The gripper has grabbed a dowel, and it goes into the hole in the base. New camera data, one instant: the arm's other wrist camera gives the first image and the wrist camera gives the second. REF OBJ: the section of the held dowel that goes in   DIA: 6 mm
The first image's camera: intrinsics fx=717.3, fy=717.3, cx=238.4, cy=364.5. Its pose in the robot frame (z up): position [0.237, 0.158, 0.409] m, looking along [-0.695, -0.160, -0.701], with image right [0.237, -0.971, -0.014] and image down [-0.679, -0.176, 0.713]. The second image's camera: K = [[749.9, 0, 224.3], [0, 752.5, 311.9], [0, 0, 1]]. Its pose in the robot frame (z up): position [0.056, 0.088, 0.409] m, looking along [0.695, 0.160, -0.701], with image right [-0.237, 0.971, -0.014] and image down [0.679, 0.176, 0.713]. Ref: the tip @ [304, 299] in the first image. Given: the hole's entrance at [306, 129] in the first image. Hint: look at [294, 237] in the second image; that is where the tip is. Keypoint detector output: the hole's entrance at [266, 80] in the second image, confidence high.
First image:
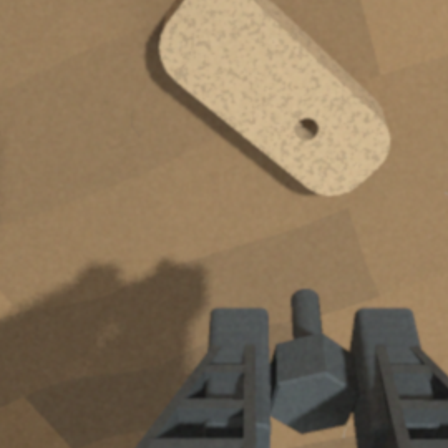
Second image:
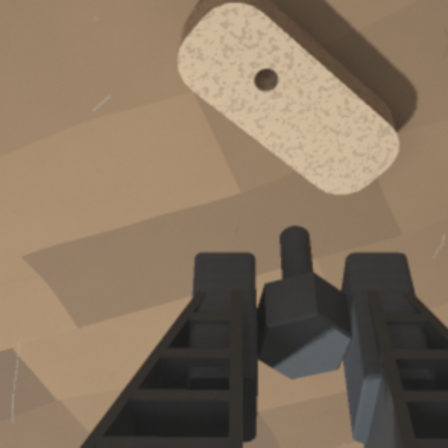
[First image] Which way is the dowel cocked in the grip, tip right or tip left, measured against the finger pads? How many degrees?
0°
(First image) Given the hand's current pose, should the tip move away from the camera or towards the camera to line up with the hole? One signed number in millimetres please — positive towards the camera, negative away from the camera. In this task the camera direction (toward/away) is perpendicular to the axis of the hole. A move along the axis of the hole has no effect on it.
2.3
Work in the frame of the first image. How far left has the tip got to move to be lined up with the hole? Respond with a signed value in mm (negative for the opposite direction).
-4.1
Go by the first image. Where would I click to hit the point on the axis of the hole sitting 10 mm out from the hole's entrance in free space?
[308, 148]
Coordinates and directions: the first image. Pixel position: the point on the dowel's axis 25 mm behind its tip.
[311, 388]
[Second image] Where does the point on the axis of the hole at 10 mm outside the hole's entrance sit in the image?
[267, 99]
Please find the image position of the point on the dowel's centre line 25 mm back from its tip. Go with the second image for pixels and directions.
[302, 330]
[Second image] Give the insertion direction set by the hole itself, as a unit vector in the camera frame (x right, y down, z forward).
[0.01, -0.71, 0.70]
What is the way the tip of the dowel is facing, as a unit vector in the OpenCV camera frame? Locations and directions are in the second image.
[0.01, -0.71, 0.70]
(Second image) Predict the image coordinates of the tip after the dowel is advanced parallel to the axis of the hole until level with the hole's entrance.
[281, 70]
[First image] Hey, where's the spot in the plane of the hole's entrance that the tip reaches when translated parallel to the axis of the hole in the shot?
[292, 139]
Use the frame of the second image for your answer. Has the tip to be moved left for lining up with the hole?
Yes
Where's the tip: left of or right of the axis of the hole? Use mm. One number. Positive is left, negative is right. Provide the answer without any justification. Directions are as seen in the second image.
-4.0
